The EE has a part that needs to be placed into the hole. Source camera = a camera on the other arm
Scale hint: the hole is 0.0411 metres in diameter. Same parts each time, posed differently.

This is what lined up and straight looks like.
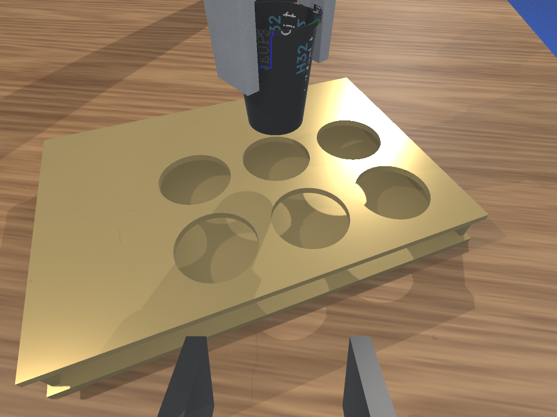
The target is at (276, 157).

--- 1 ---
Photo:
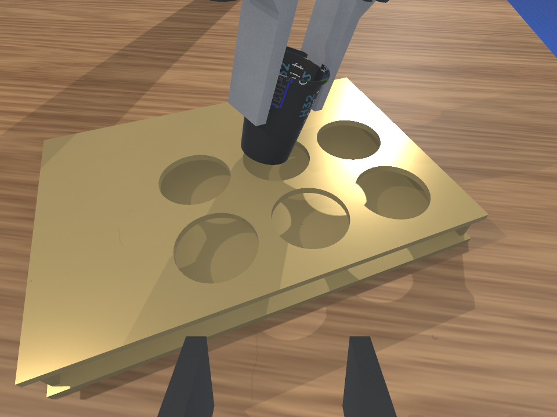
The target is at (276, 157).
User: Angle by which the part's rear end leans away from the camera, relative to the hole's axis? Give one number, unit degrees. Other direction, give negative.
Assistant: 4.5
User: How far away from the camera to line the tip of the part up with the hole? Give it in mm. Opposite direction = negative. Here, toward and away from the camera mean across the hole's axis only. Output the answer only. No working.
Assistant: -1

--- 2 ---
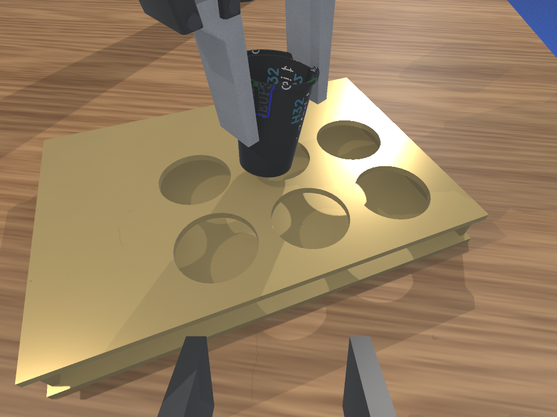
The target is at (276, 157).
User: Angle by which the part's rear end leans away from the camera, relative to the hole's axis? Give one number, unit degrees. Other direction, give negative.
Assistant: 5.1
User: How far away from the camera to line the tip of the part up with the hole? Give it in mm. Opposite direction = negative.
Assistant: 13

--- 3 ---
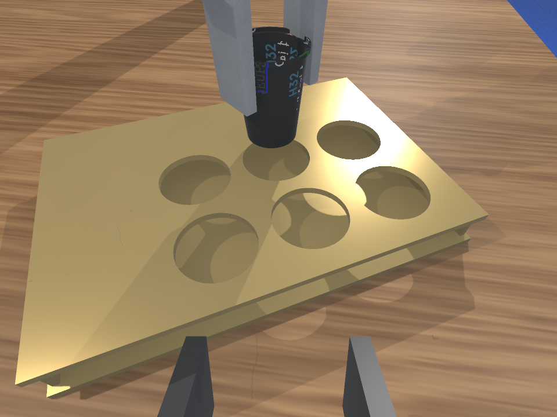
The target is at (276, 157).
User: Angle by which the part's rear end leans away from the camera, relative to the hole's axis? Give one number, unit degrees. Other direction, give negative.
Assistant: 0.0
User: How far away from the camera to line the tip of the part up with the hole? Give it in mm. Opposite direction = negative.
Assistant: -12

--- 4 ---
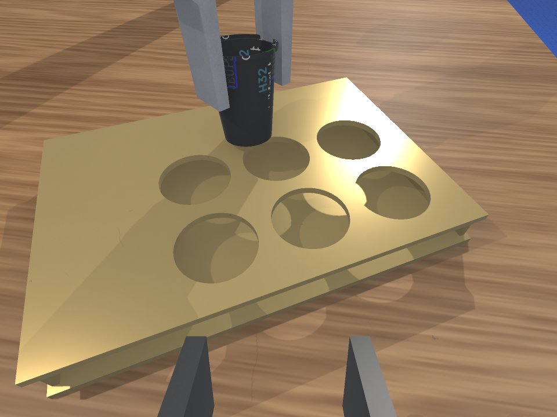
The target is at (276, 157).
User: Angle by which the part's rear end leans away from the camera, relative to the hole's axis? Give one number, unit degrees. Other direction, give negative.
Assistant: 7.8
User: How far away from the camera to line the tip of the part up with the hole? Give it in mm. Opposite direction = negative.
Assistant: -19
